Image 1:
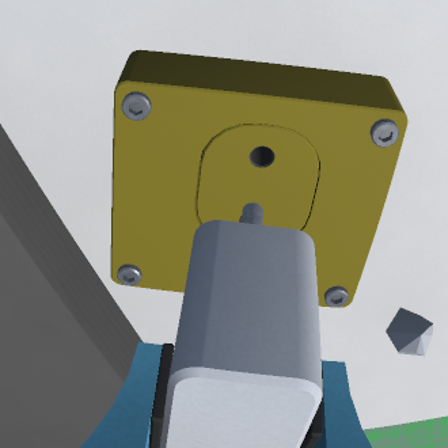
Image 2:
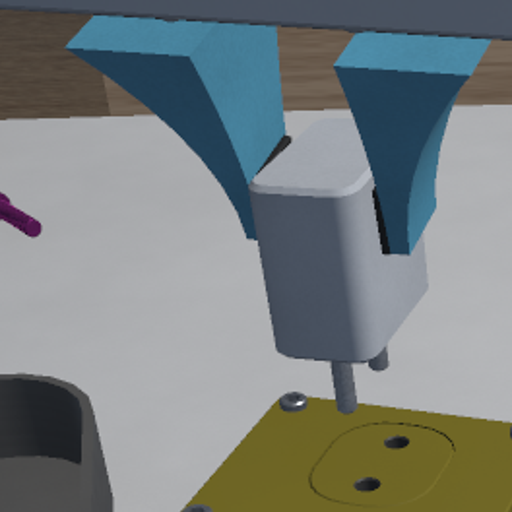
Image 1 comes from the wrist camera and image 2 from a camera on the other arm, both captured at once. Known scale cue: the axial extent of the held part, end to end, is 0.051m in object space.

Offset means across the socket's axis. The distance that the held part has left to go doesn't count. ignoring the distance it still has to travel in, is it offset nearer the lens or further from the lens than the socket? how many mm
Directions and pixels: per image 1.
further from the lens, 1 mm
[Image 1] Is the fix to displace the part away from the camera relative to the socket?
No
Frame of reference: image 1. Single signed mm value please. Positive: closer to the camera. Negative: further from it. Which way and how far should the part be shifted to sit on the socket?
1
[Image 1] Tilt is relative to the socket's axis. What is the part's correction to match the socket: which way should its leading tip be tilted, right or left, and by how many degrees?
Left, 2 degrees
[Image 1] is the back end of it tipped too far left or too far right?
left
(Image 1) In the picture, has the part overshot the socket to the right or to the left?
It has overshot to the left.
